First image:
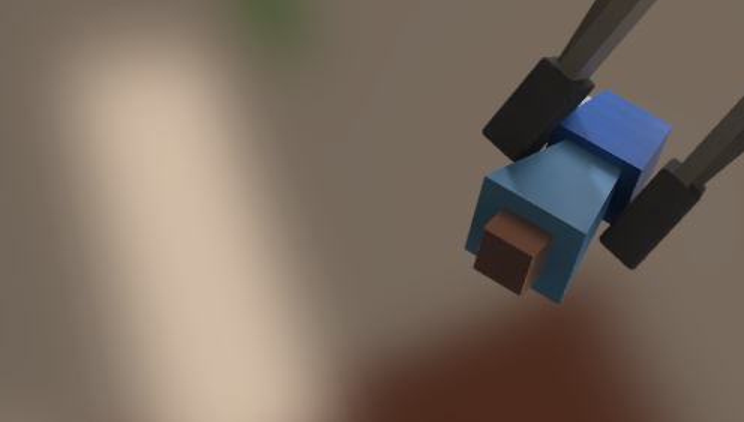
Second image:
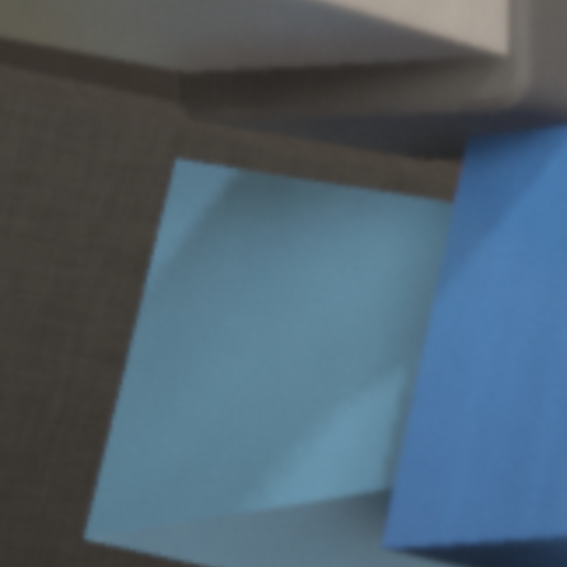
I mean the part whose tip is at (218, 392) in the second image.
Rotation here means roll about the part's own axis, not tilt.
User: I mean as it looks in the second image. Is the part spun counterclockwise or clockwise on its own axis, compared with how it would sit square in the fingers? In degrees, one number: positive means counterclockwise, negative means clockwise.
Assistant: -15

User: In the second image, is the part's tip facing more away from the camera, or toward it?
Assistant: Away

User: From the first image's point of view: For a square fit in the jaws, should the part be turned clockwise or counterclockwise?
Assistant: Clockwise

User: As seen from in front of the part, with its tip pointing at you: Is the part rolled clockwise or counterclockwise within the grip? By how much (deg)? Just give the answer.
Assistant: Counterclockwise, 15°
